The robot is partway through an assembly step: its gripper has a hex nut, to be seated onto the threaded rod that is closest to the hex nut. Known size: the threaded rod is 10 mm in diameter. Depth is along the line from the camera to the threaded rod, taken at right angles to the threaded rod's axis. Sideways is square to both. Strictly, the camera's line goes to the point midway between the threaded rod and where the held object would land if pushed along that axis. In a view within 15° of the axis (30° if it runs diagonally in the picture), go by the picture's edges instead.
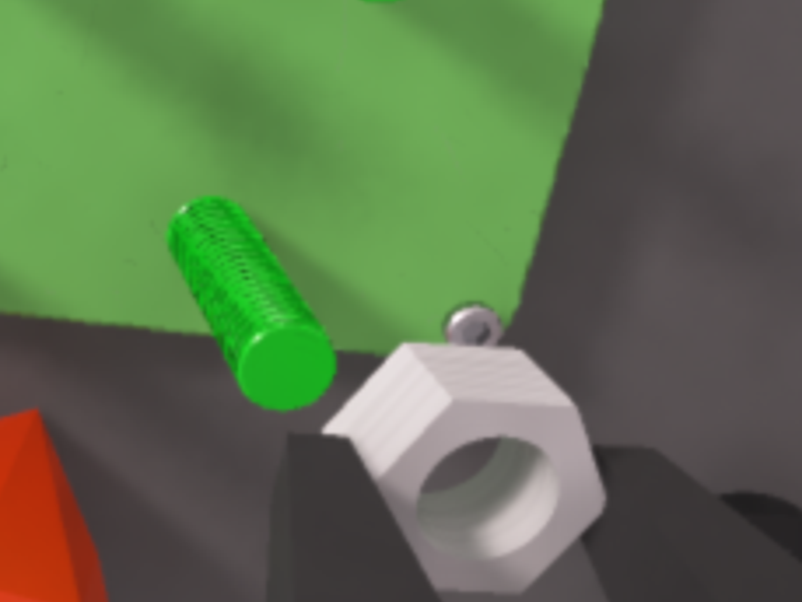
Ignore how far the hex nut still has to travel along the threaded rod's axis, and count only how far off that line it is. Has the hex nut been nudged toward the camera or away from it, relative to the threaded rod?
Toward it
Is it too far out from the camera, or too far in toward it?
Too far in toward the camera, 10 mm.
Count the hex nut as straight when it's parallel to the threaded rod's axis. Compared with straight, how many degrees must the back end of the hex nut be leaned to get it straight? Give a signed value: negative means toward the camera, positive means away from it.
-3°
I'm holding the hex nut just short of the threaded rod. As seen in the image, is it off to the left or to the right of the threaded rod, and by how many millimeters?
To the right, 8 mm
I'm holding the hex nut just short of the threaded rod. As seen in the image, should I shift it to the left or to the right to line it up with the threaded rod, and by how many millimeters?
To the left, 8 mm
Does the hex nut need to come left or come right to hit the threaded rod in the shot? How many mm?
Left, 8 mm
